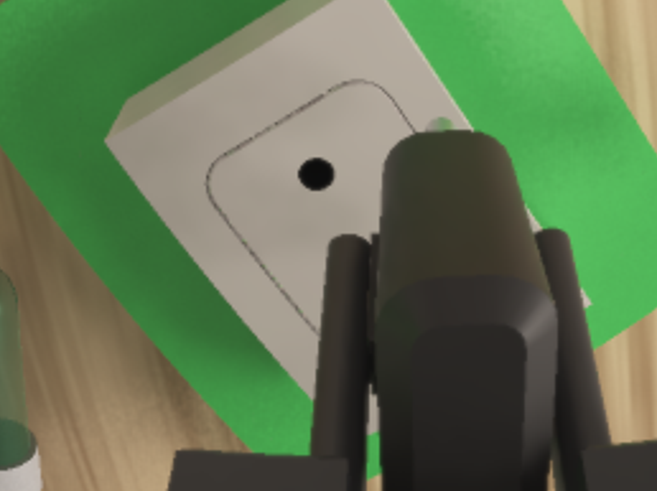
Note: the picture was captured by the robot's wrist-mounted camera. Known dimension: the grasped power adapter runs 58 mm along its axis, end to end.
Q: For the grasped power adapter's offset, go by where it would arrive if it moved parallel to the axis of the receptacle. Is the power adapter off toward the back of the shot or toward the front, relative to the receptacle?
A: Toward the front
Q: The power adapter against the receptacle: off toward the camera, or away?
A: toward the camera
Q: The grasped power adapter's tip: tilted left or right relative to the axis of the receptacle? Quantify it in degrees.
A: Right, 7.1°
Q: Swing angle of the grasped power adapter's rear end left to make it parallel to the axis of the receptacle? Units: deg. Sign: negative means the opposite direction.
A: -7.1
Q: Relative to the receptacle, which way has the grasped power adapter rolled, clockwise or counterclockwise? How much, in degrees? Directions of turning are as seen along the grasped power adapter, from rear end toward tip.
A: Clockwise, 31.1°
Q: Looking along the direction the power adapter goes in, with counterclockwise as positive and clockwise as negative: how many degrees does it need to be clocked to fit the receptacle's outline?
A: 31.1°
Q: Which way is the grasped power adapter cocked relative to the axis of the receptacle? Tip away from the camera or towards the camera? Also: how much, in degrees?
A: Towards, 0.1°
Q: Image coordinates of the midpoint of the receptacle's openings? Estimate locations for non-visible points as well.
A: (352, 222)
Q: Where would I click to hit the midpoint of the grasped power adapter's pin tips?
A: (441, 192)
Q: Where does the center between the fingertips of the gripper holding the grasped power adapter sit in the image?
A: (448, 260)
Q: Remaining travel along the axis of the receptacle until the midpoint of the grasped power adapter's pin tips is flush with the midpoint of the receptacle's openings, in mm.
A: 9 mm
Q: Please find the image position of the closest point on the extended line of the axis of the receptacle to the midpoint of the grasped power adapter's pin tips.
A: (356, 246)
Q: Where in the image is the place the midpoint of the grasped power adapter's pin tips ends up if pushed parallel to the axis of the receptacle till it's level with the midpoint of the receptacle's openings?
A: (432, 170)
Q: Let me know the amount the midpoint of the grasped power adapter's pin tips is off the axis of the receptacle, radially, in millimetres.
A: 14 mm
